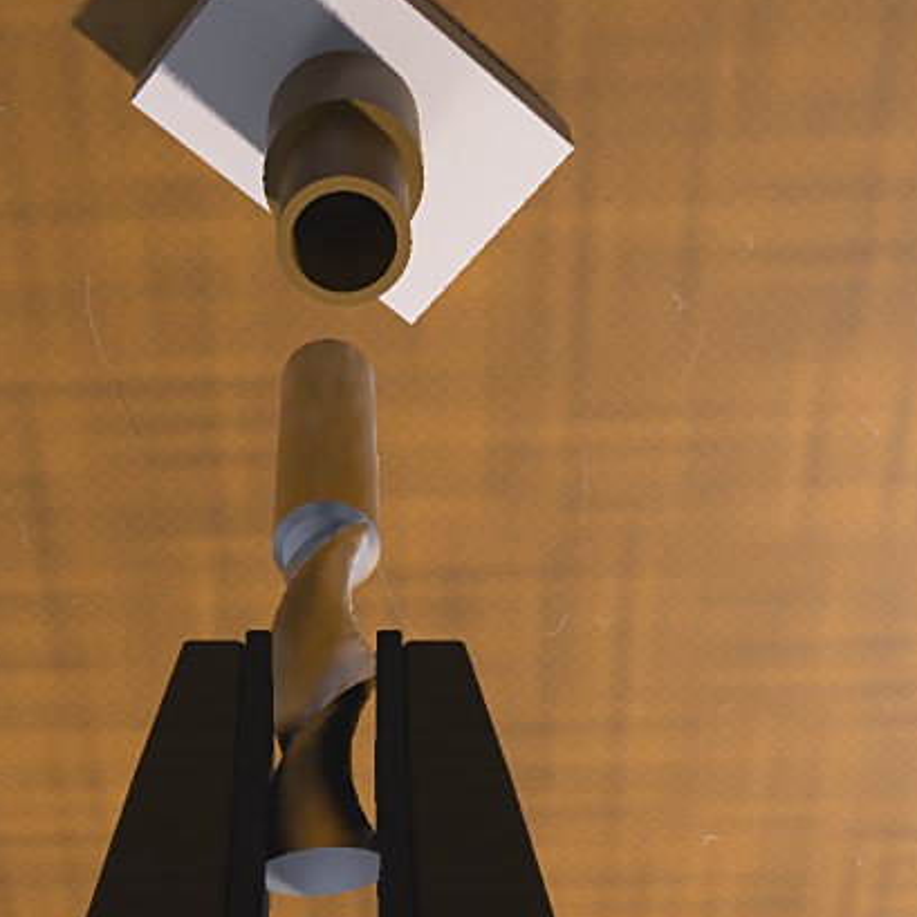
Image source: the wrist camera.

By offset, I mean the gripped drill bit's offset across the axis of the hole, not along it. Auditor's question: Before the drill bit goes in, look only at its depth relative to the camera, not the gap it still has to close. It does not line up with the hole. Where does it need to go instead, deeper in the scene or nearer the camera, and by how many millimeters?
Nearer the camera, 1.7 mm
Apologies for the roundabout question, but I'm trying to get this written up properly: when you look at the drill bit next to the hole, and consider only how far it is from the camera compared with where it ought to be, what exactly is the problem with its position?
It's too far from the camera
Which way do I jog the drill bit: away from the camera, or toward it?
toward
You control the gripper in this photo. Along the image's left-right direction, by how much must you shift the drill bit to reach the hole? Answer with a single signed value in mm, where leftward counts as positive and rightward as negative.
-1.5 mm
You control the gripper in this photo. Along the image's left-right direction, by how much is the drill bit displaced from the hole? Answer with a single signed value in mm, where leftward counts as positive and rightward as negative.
+1.5 mm
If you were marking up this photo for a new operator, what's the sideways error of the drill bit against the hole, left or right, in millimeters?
Left, 1.5 mm
